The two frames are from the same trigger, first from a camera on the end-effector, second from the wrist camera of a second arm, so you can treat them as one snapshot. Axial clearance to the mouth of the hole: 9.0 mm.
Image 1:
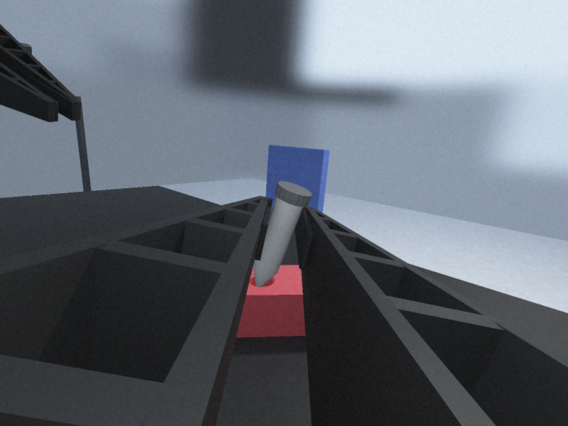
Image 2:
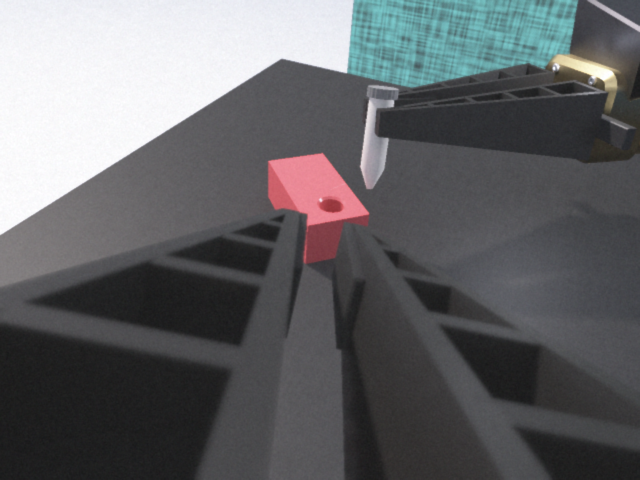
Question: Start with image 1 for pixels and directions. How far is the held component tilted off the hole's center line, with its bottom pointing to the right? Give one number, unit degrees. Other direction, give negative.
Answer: -15

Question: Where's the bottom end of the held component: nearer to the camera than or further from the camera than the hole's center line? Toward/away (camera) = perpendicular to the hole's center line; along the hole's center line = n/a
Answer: Nearer

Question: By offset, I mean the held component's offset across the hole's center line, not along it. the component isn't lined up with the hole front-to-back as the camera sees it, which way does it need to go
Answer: back, away from the camera

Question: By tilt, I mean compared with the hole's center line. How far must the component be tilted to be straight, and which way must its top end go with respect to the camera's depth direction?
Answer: 7 degrees, top end away from the camera

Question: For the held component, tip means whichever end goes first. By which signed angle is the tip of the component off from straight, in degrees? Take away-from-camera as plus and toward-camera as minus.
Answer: +7°

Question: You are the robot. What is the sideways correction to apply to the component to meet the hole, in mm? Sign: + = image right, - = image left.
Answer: +1.2 mm

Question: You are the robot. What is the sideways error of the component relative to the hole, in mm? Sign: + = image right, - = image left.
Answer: -1.2 mm

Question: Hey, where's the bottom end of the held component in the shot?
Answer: (258, 285)

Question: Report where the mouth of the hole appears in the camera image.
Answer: (261, 279)

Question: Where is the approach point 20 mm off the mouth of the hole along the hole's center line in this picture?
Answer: (262, 250)

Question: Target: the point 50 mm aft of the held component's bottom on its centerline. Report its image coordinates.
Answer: (289, 203)

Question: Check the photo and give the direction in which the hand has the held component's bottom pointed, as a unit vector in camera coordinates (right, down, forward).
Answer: [-0.33, 0.88, 0.34]

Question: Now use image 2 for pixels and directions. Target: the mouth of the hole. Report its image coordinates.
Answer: (331, 204)

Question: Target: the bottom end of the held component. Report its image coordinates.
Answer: (369, 188)

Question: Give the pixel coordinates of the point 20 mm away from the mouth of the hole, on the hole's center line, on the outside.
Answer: (334, 175)

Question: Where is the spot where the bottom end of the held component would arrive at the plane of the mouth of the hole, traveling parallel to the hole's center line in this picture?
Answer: (367, 200)

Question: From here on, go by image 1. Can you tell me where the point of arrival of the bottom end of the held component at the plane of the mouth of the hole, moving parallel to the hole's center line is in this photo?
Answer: (257, 300)

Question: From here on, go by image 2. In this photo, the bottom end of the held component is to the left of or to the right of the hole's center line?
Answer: Right

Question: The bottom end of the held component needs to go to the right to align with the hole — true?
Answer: No
